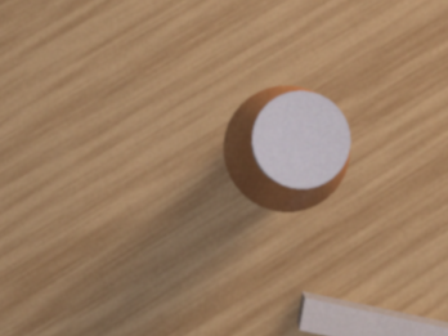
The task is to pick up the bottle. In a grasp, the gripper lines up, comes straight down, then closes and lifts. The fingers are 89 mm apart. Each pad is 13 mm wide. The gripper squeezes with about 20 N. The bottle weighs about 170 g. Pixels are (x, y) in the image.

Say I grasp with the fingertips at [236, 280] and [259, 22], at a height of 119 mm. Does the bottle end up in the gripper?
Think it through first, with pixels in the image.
Way in: clear.
The fingers overlap it by 22 mm from their tips.
They meet a corner or a slope.
That's too steep for friction to hold.
Answer: No.
